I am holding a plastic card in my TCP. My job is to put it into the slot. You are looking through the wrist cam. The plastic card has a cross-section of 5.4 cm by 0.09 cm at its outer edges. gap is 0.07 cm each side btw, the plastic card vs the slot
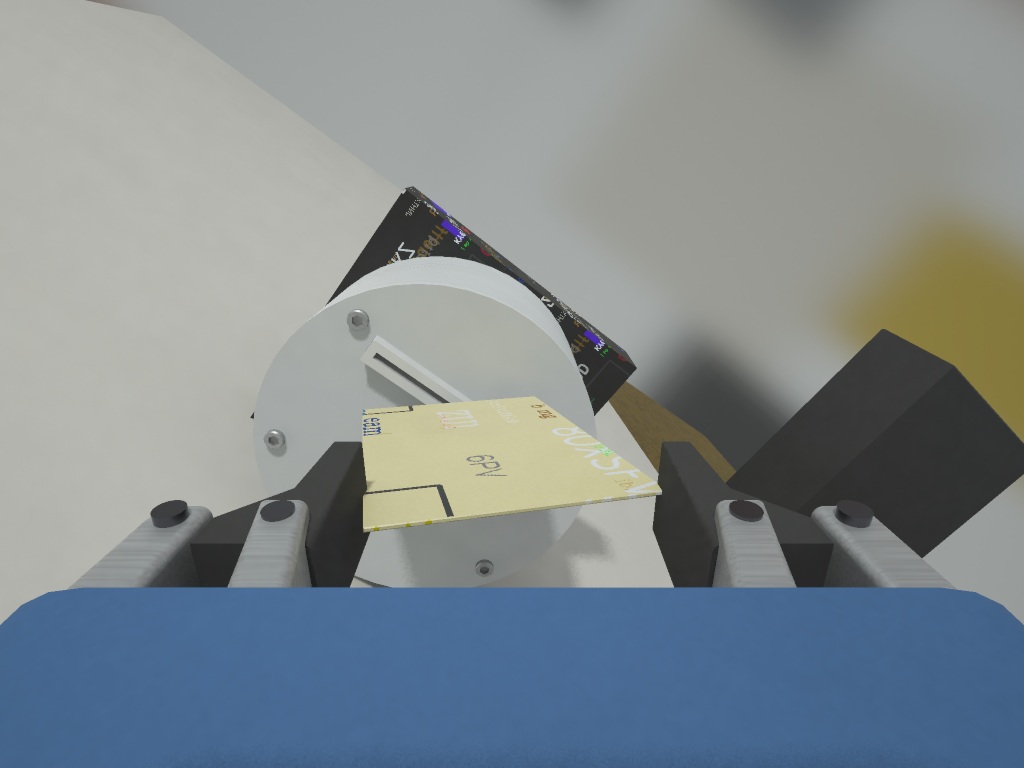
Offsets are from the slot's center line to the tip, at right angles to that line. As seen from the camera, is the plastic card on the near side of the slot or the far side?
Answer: near
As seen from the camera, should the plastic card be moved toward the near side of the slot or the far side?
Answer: far
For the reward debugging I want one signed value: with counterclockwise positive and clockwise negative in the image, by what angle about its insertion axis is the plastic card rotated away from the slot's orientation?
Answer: 37.7°
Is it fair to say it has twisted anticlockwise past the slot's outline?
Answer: Yes
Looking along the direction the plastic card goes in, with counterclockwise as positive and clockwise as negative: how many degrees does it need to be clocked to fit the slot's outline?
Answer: -37.7°
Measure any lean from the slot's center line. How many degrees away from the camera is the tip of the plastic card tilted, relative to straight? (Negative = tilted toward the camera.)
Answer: 12.7°
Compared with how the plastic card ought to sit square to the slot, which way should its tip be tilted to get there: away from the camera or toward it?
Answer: Toward it
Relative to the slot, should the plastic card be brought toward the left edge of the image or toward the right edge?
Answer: It should be brought toward the left edge.
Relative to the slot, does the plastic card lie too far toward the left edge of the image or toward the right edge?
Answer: It lies too far toward the right edge.
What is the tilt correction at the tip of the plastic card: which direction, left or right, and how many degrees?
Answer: Right, 10.5°
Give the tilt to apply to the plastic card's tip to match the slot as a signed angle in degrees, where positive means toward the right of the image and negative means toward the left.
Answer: +10.5°
